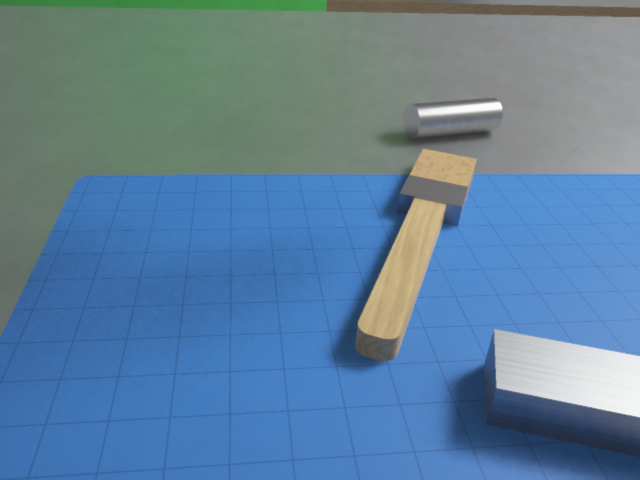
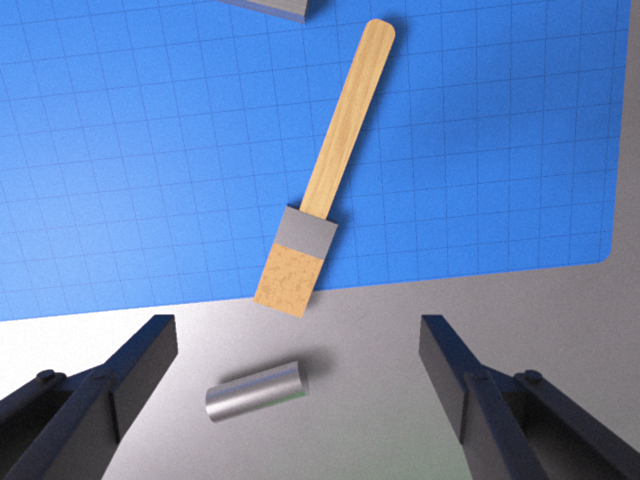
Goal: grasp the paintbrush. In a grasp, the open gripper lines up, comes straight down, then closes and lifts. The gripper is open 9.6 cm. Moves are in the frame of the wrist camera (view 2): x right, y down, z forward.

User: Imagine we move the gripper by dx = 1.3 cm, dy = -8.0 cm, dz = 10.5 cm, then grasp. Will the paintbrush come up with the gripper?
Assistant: Yes.

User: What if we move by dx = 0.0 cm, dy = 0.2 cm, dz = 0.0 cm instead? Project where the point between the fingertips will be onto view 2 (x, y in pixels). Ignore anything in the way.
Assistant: (298, 339)

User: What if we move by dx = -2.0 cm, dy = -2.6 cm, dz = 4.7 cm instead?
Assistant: (263, 261)
